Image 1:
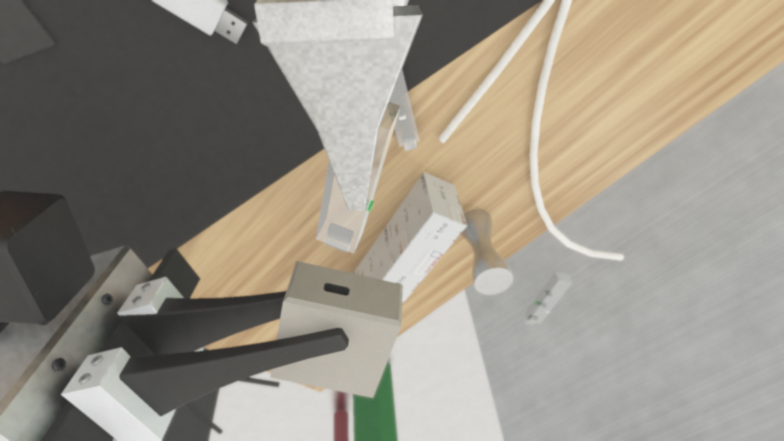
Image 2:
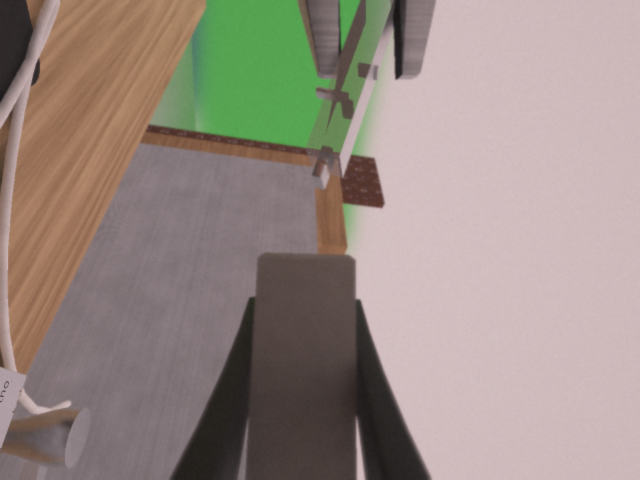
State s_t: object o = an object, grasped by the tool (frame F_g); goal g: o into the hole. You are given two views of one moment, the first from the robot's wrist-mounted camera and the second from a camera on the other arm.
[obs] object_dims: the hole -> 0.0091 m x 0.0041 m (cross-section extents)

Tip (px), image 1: (337, 245)
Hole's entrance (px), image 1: (336, 289)
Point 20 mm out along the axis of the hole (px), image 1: (347, 247)
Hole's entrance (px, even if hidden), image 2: (309, 265)
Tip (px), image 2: (318, 183)
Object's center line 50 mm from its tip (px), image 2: (371, 31)
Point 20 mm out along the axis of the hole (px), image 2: (310, 192)
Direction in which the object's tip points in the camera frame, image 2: [-0.31, 0.92, -0.22]
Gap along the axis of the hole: 21.4 mm
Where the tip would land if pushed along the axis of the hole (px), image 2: (316, 263)
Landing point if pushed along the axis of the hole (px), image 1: (326, 290)

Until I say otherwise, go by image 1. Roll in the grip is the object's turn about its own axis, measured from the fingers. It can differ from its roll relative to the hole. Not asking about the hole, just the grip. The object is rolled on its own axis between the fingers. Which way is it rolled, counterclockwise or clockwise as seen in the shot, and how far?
Clockwise, 13.9°

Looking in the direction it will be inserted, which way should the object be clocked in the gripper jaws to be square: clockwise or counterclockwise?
Counterclockwise

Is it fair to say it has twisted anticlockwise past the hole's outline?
No

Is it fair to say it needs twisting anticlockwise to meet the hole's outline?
Yes

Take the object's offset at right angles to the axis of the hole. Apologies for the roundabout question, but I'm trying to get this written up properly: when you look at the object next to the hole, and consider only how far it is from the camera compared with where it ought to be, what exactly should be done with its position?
Move it farther from the camera

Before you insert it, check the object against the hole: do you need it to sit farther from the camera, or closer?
Farther

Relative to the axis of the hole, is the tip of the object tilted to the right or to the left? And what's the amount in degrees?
Right, 0.1°

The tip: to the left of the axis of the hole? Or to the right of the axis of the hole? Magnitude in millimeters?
Left, 3.3 mm

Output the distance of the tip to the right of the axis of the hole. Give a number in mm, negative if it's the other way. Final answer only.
-3.3

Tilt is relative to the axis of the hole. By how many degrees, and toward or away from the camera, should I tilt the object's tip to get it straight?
17.3 degrees, toward the camera.

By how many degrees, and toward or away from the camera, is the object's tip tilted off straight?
17.3 degrees, away from the camera.
